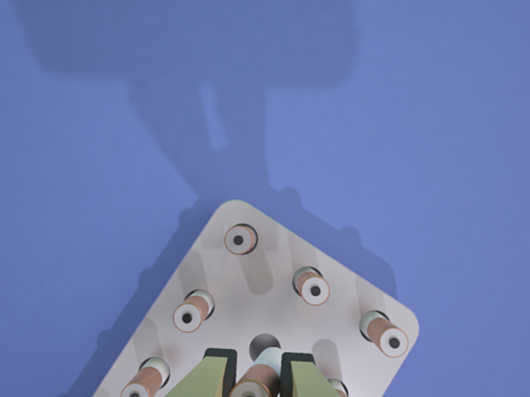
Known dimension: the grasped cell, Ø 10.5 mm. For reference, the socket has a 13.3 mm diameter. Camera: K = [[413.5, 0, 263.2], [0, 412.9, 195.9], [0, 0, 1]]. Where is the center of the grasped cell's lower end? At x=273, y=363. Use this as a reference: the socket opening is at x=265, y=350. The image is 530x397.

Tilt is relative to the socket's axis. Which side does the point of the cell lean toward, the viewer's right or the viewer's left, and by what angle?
The viewer's right, 8°
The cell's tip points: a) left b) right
b
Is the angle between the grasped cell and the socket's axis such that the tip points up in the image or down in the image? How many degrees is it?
down, 6 deg
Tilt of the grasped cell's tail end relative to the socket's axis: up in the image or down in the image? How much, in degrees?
up, 6 deg
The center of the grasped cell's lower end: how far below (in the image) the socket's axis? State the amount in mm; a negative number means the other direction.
-4.2
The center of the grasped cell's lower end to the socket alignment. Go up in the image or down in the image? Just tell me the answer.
down
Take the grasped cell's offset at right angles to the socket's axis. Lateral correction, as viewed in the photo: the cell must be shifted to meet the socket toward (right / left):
Left
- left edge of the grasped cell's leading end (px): x=259, y=362
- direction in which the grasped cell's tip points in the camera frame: [0.15, 0.18, 0.97]
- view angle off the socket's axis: 15 deg
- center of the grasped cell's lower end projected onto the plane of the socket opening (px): x=272, y=339
